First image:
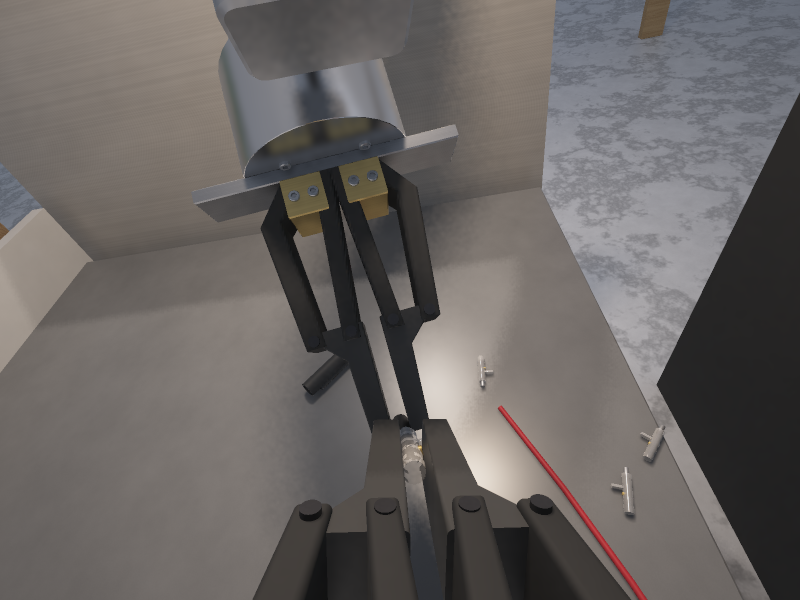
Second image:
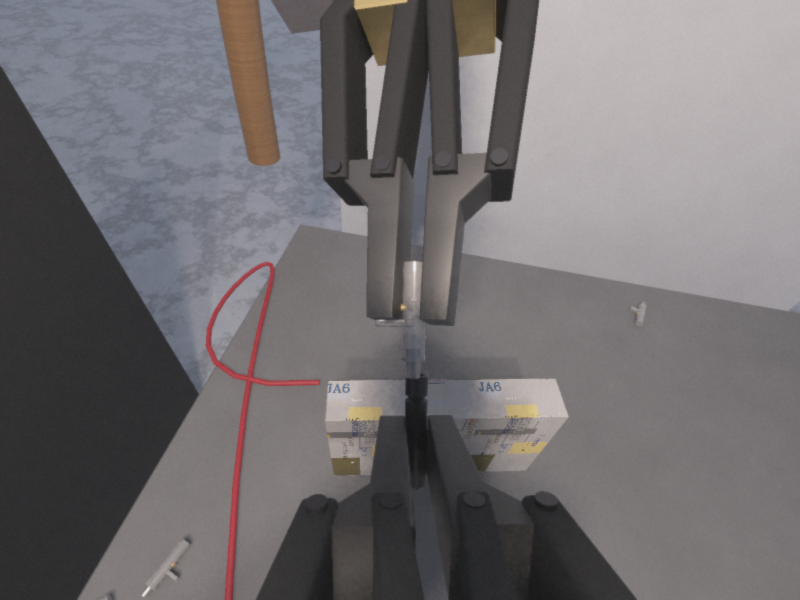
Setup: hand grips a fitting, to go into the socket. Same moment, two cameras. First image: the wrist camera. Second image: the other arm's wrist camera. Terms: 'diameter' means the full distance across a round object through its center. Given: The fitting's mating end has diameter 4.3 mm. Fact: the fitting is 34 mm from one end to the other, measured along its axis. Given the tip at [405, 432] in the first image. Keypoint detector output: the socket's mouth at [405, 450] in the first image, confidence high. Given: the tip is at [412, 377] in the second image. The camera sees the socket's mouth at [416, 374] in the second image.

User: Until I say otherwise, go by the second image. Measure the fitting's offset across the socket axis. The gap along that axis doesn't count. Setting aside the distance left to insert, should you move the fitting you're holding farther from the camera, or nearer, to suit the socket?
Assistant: Farther
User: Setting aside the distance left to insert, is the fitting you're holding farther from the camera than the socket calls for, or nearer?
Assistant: Nearer
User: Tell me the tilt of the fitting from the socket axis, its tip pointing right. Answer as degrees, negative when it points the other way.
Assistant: 0
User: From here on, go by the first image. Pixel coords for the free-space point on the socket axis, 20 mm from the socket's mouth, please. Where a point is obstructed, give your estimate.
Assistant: [410, 473]
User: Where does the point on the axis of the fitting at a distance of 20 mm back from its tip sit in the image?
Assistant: [410, 453]
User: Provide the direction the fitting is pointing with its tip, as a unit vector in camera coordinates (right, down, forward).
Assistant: [-0.05, 0.00, 1.00]
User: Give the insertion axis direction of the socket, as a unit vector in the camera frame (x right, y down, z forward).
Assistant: [-0.05, 0.00, 1.00]
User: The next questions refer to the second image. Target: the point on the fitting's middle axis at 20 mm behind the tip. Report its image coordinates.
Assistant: [414, 309]
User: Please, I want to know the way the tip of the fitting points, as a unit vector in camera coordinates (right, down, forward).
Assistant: [-0.02, 1.00, 0.04]
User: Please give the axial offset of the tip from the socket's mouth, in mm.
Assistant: 0.8
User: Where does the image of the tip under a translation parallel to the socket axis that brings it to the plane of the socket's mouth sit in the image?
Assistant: [412, 379]
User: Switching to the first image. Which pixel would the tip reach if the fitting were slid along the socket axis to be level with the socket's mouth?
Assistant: [405, 431]
